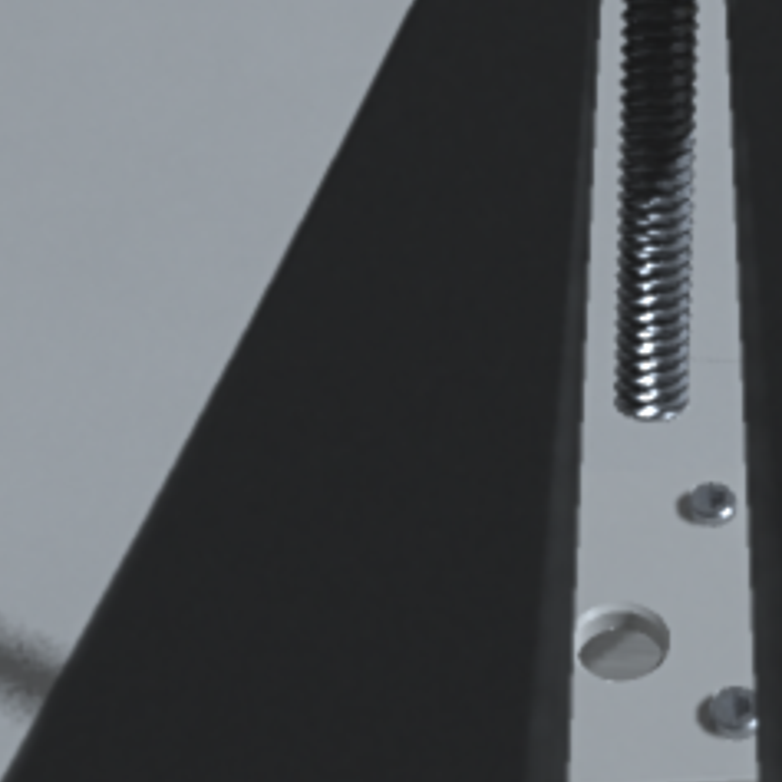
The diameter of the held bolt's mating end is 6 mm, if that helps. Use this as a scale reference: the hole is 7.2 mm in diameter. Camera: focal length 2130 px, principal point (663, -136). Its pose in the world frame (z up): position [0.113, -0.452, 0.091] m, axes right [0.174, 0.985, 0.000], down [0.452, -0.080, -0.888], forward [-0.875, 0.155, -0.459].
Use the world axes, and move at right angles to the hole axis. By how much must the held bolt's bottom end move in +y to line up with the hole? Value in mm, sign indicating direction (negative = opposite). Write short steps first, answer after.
Move right ≈ -2.7 mm, along [0.16, 0.99, 0.00]
Move away from the camera ≈ -3.7 mm, along [-0.99, 0.16, 0.00]
y: -2.7 × 0.99 + -3.7 × 0.16 = -3.3 mm
Final answer: -3.3
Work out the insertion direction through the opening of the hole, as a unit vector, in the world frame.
[0.00, 0.00, -1.00]
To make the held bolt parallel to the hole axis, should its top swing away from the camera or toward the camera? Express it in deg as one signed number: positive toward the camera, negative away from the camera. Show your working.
If it were straight, the held bolt would be seen about 48° from end-on
It's seen about 62° from end-on
Its top leans 62 - 48 = 14° away from the camera, so its tip points toward the camera
Final answer: 14
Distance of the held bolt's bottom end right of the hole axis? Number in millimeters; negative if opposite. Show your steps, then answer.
Tip at (651, 405), hole at (619, 640)
Gap along the axis ≈ 21.5 mm
Pushed straight in, it lands at (651, 605)
Its miss has a component of 32.5 px right
Scale that way ≈ 12.15 px/mm
Offset = 32.5 / 12.15 = 2.7 mm
Final answer: 2.7
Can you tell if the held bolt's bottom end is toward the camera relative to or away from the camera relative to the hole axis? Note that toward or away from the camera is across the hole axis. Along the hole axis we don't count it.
away
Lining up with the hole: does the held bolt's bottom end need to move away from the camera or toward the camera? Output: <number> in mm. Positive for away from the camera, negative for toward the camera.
-3.7
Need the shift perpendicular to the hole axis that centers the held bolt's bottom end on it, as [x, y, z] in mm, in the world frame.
[3.3, -3.2, 0.0]
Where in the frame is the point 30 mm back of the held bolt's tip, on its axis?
(659, 41)
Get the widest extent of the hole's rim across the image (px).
88 px
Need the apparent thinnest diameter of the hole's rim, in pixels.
69 px
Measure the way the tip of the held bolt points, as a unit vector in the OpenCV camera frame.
[-0.02, 0.97, 0.23]
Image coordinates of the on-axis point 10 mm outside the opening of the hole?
(618, 549)
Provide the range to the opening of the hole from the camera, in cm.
18.5 cm
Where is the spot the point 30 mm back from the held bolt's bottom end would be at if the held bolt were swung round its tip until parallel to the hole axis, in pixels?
(650, 84)
